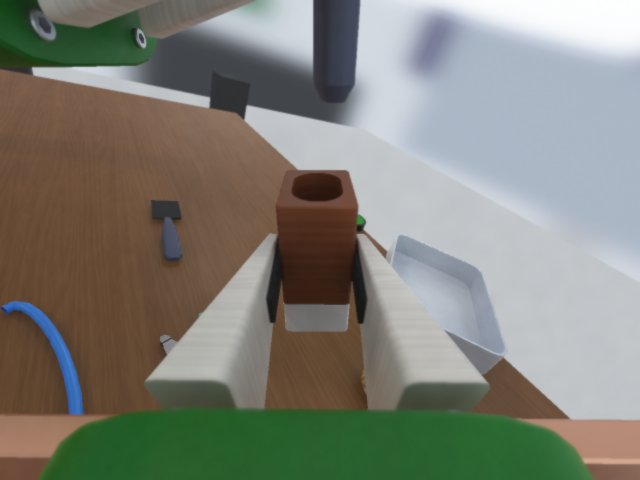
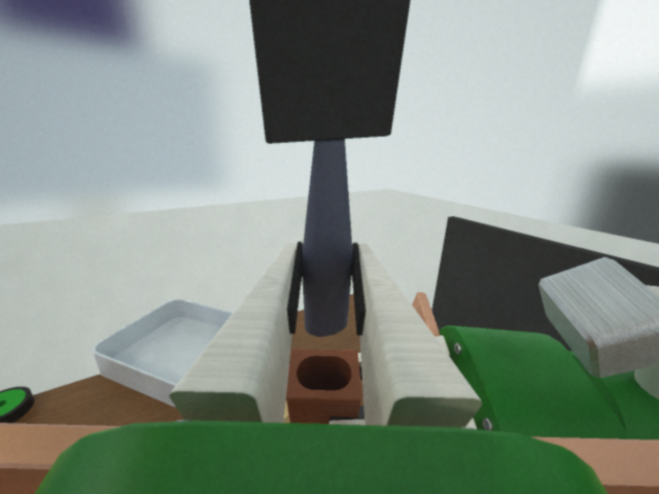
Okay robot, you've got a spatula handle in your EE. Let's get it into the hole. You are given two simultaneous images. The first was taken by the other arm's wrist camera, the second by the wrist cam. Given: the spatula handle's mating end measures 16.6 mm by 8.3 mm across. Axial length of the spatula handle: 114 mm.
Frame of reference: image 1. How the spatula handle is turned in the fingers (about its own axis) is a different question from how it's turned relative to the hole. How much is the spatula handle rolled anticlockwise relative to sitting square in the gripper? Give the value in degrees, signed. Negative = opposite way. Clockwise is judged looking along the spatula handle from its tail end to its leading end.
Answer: +14.0
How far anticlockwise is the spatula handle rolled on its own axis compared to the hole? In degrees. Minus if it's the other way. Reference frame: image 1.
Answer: +14.0
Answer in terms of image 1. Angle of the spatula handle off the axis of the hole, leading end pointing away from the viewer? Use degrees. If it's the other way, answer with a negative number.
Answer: 0.0
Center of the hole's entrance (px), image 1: (317, 185)
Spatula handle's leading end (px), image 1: (332, 100)
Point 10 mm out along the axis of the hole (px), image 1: (317, 153)
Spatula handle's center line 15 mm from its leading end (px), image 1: (334, 30)
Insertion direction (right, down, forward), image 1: [0.00, 0.84, 0.54]
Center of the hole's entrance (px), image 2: (324, 372)
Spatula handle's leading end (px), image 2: (326, 330)
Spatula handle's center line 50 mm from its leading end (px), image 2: (328, 223)
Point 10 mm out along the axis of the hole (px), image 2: (324, 359)
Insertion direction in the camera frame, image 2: [-0.01, 0.79, 0.61]
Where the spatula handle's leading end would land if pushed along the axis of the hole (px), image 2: (325, 363)
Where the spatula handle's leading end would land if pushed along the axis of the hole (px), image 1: (329, 186)
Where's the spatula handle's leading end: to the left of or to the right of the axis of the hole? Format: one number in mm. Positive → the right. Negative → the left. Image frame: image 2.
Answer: +0.5
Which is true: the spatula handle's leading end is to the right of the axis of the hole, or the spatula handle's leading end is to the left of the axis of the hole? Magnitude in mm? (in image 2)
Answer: Right, 0.5 mm
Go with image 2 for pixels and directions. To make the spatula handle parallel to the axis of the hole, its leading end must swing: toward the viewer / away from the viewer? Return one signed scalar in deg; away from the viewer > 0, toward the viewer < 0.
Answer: 0.0
